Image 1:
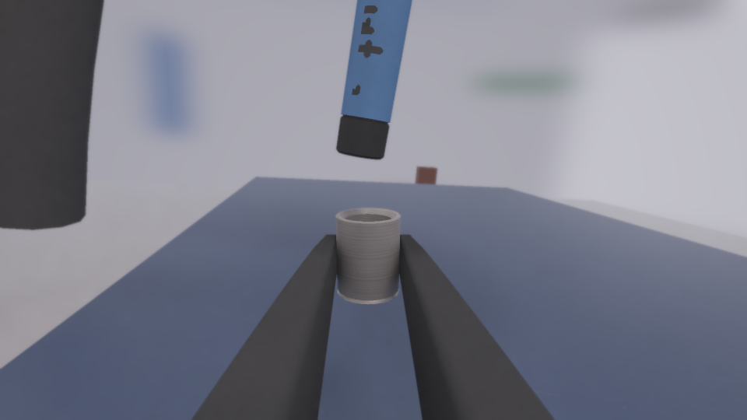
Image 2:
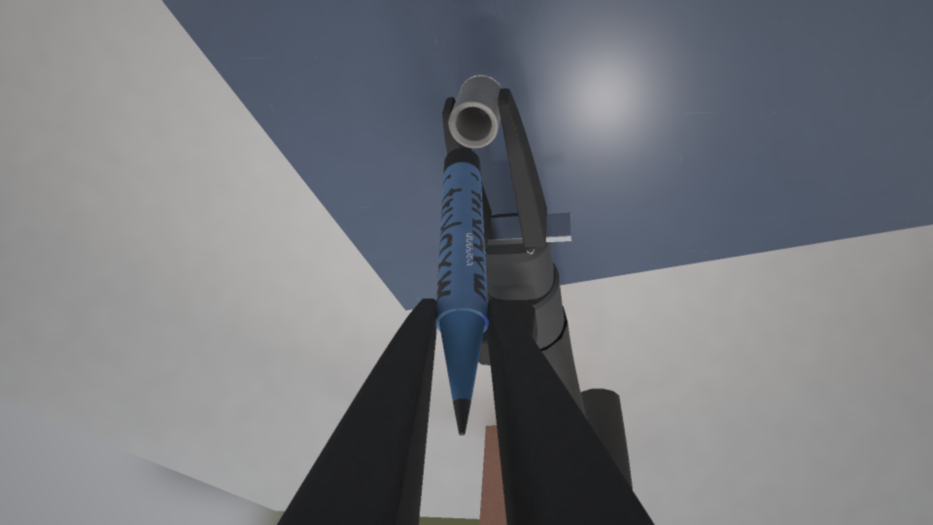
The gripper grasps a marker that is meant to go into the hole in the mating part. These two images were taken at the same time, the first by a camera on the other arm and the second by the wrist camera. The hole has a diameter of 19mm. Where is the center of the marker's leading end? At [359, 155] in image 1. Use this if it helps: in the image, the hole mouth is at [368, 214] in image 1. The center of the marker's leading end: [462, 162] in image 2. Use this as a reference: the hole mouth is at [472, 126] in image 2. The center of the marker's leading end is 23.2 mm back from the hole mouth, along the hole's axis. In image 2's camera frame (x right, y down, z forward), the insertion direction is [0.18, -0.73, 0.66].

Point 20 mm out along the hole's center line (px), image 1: [368, 163]
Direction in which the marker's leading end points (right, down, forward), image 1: [-0.17, 0.95, 0.25]
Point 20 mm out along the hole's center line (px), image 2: [466, 147]
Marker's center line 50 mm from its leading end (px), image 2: [462, 232]
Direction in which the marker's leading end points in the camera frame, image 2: [0.01, -0.73, 0.68]
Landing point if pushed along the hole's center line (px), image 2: [469, 138]
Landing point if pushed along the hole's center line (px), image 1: [359, 218]
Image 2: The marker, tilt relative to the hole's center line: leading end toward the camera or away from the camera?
Away
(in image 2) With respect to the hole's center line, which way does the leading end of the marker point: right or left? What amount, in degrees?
Left, 9.3°
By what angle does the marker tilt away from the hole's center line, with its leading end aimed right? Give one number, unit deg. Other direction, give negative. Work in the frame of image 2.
-9.3
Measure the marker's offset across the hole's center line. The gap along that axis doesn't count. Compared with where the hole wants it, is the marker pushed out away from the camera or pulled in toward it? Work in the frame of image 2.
Pushed out
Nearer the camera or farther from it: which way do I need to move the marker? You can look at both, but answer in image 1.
Farther from it.
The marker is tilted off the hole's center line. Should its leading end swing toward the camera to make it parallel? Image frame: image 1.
Yes
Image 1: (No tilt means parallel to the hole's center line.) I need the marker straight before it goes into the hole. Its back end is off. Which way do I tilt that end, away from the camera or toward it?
Away from the camera.
